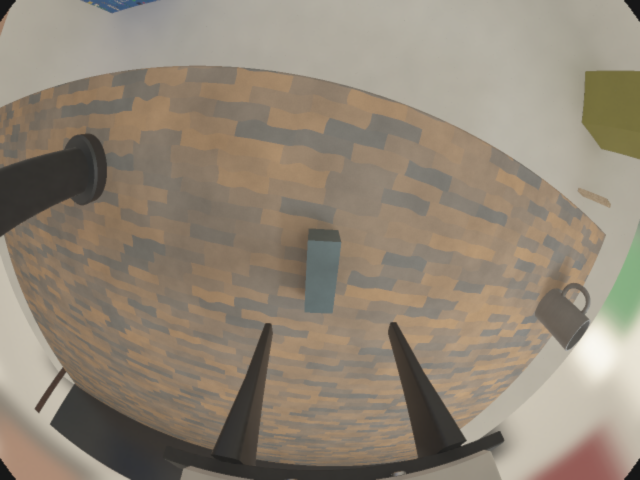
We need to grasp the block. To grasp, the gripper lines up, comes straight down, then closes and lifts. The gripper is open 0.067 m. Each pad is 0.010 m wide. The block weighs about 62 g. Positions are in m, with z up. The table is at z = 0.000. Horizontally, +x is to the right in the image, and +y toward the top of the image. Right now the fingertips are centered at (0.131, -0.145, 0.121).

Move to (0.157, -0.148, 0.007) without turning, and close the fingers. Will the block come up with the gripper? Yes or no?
No

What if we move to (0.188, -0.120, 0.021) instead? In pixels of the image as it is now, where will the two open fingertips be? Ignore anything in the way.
(352, 225) and (421, 226)

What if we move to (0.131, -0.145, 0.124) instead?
(271, 331) and (389, 329)
